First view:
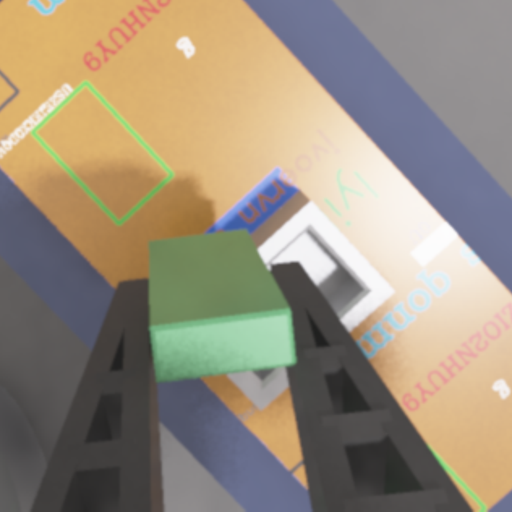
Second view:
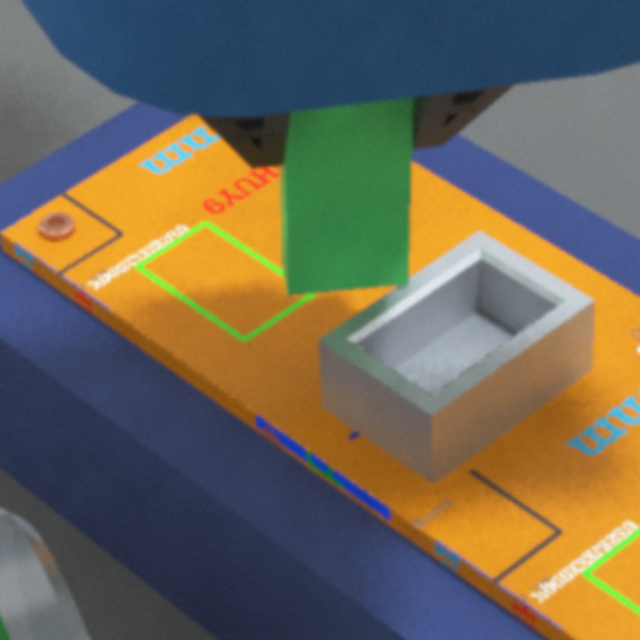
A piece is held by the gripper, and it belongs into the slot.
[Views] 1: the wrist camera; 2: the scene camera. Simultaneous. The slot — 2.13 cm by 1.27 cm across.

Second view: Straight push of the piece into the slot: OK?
Not yet. Tilt the piece's tail end 2° left, pivoting on its tip. Turn it 36° counterclockwise, as seen from its tail end. Shift the piece 13.2 mm right and 8.2 mm toward the camera. Then slide it straight in.
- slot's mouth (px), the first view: [285, 307]
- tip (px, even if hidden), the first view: [199, 254]
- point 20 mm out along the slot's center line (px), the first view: [305, 354]
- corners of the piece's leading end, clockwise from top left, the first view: [152, 242], [243, 231], [247, 265], [156, 276]
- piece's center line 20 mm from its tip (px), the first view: [210, 294]
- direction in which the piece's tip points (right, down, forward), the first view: [-0.04, -0.09, 0.99]
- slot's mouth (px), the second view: [456, 319]
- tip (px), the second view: [344, 276]
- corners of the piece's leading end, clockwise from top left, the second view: [285, 267], [397, 256], [404, 285], [290, 295]
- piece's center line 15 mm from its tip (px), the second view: [345, 181]
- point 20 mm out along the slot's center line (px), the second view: [453, 190]
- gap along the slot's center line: 0.5 mm
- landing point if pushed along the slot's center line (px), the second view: [344, 279]
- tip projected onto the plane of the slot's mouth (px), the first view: [199, 253]

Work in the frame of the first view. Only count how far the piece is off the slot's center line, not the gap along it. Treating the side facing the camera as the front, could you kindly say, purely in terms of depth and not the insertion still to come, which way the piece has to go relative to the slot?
Toward the back

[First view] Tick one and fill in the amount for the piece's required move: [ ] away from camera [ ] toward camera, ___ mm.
Away from camera, 11.5 mm

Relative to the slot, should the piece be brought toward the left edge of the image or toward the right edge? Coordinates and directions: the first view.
It should be brought toward the right edge.

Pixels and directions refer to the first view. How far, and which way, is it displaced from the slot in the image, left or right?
10.4 mm left
